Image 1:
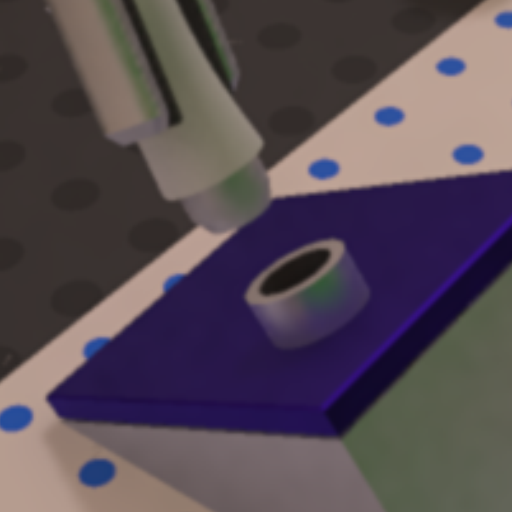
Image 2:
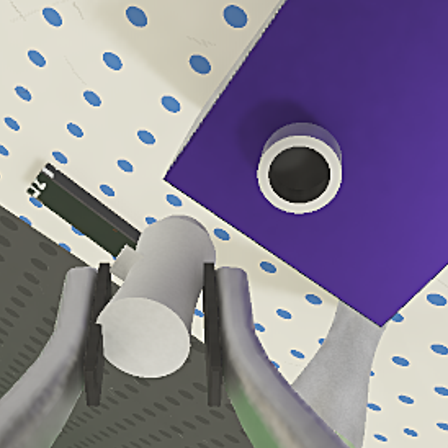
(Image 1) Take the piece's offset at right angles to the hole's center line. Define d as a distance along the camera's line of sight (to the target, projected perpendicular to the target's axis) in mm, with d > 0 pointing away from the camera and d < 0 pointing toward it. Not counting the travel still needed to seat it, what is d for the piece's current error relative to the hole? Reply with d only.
-22.1
